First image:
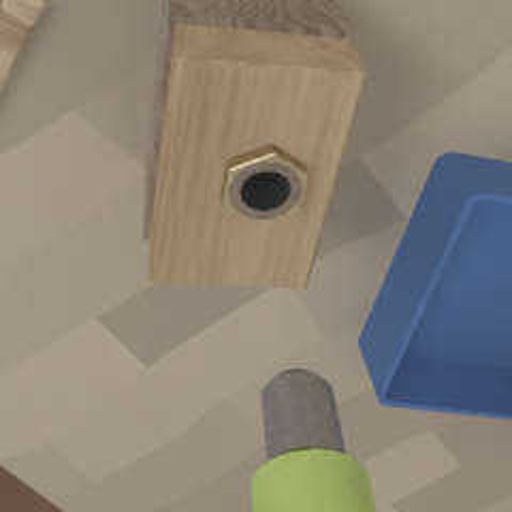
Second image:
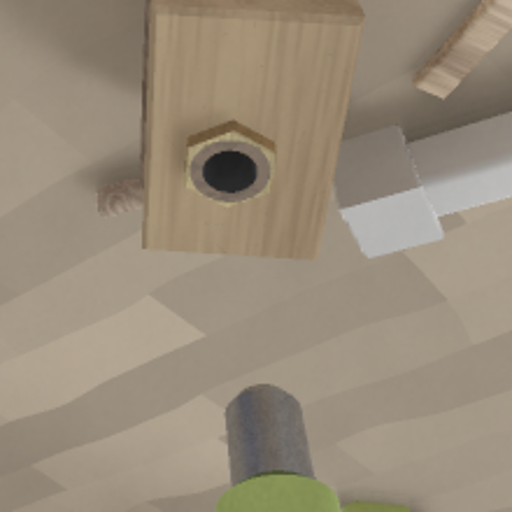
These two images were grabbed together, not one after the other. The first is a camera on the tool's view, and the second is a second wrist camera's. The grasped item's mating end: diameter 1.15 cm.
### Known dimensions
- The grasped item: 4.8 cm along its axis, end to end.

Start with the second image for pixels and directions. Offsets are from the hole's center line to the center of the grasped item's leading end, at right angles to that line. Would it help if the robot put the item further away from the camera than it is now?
No
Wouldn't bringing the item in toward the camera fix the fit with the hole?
Yes
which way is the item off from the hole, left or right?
right
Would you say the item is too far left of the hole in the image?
No
